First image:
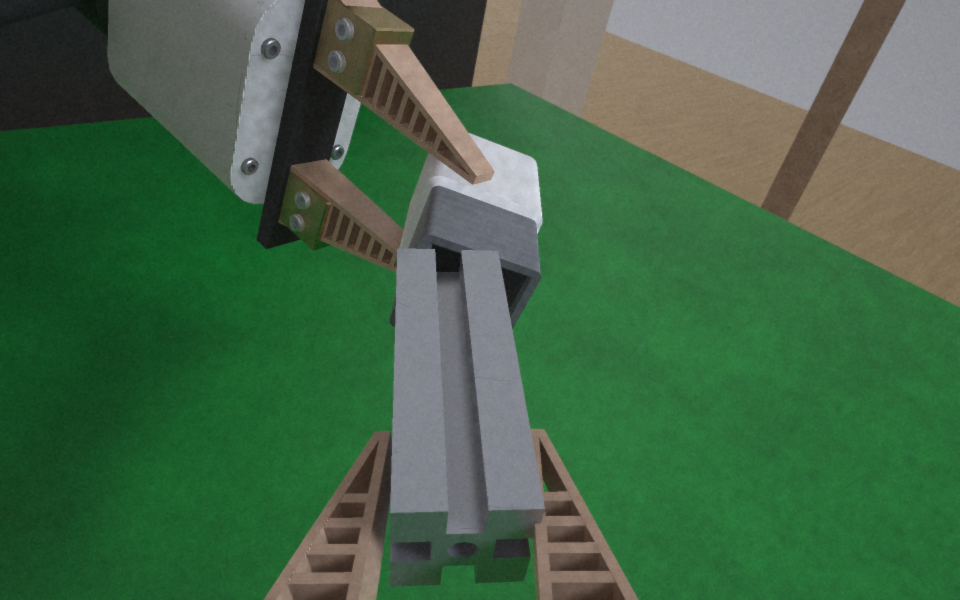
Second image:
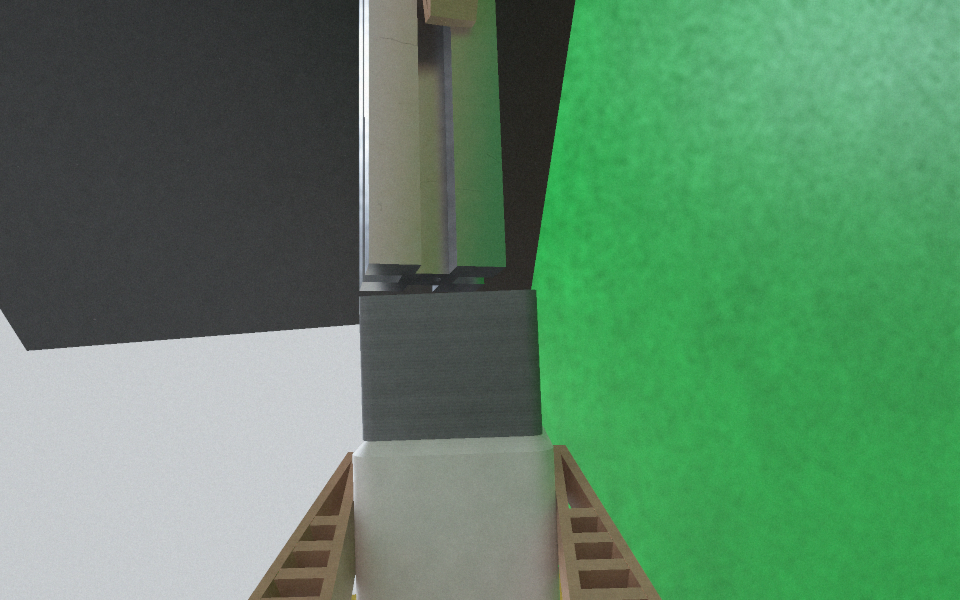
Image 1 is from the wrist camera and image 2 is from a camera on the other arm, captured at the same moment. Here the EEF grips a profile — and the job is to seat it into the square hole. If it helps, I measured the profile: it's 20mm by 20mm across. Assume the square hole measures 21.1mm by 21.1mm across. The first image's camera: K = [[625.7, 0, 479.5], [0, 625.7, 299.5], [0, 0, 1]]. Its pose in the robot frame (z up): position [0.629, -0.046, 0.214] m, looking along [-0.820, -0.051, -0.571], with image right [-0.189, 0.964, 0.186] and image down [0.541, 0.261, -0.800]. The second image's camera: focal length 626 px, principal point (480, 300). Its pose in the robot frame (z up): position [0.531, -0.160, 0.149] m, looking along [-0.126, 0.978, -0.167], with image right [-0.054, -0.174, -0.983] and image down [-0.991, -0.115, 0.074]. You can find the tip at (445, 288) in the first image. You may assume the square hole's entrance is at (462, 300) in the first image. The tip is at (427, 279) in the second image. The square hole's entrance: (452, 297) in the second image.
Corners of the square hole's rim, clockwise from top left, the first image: (432, 246), (527, 279), (489, 347), (401, 320)
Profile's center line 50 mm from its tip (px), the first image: (459, 503)
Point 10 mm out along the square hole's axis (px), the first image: (460, 330)
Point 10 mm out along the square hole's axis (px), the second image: (450, 238)
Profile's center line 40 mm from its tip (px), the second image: (423, 49)
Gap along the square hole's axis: 3 mm
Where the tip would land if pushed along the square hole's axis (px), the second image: (428, 296)
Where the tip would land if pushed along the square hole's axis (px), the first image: (446, 280)
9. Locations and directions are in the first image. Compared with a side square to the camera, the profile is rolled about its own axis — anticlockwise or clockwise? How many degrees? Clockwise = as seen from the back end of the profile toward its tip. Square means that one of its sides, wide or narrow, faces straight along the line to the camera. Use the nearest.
Clockwise, 6 degrees
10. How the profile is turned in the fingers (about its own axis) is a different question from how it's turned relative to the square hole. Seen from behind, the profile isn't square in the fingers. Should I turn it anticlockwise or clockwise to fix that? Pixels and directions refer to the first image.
anticlockwise
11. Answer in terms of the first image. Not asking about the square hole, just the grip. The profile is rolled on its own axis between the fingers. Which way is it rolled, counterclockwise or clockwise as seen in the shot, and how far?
Clockwise, 7°
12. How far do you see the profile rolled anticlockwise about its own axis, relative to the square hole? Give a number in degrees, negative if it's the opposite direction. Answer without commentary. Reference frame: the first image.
16
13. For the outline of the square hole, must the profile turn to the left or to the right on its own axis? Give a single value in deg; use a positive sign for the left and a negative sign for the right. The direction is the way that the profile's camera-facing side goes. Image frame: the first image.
-16
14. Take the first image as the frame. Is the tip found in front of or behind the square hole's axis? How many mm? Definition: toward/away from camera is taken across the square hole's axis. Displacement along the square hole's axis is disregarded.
In front, 5 mm
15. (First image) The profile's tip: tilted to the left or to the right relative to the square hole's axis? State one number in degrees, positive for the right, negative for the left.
-7
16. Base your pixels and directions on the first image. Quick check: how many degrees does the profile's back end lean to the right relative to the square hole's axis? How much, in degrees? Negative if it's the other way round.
7
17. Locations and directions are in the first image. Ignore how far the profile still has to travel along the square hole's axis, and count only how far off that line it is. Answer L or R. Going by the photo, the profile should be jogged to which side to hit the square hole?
R
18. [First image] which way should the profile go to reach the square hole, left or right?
right
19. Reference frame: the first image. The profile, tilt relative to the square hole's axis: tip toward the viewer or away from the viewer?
Toward
